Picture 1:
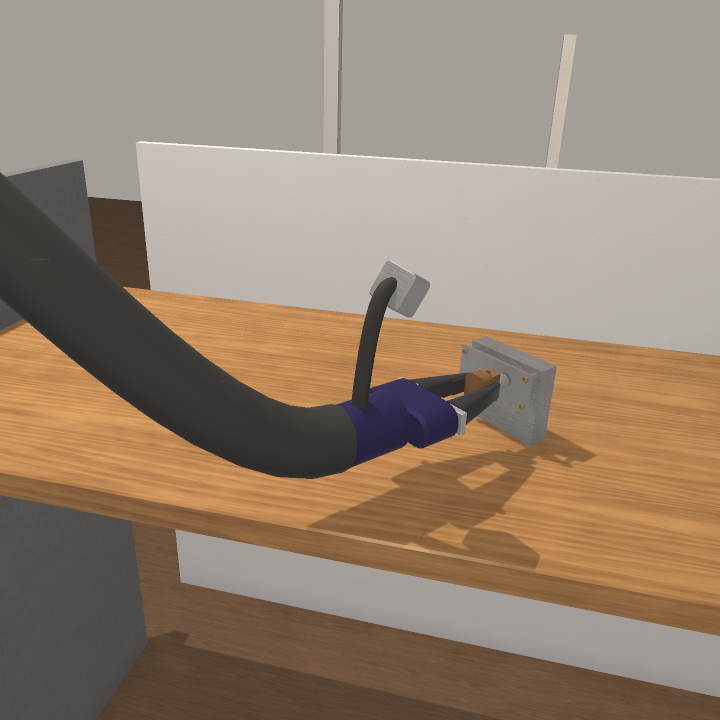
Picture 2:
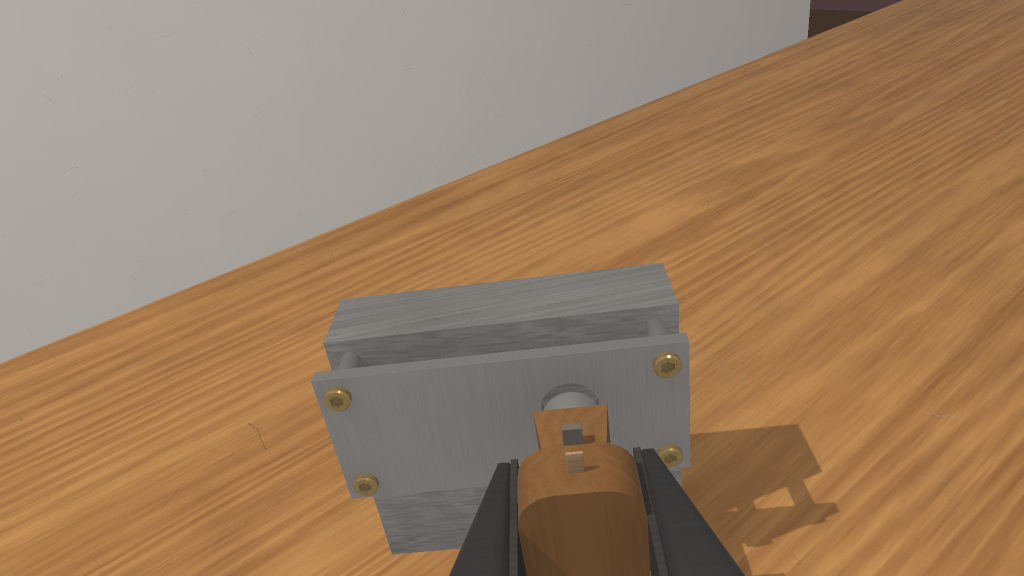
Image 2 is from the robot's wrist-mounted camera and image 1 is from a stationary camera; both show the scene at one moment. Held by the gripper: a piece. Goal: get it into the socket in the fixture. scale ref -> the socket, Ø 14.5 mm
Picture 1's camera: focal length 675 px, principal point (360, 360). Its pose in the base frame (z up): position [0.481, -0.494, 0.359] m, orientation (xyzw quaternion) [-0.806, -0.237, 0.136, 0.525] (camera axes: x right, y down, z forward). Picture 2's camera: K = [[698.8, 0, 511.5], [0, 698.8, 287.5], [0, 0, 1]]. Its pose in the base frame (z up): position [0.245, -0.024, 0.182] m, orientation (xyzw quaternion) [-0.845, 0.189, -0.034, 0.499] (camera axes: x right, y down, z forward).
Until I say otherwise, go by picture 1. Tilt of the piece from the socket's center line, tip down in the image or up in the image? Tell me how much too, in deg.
down, 0.1°
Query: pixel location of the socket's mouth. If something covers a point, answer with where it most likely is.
(505, 379)
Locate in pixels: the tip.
(503, 380)
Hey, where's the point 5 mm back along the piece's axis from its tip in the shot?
(500, 381)
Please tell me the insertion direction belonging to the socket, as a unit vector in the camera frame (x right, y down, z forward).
[0.80, -0.23, 0.56]
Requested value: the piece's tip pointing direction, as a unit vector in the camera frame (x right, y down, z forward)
[0.80, -0.22, 0.56]
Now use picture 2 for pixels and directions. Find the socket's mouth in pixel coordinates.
(570, 406)
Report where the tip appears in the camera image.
(571, 413)
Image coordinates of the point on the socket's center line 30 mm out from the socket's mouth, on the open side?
(579, 497)
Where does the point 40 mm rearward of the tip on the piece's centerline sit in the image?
(585, 546)
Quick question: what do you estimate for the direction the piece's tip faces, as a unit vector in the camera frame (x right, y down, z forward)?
[0.00, -0.50, 0.87]
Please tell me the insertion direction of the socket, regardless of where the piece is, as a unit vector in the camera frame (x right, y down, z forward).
[0.00, -0.50, 0.86]
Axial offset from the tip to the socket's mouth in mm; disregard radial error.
2.8 mm
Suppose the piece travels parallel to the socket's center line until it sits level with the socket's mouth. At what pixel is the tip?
(570, 406)
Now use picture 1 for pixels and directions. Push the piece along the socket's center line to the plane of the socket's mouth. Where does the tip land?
(505, 379)
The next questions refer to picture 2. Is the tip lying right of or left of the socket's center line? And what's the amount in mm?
0.0 mm
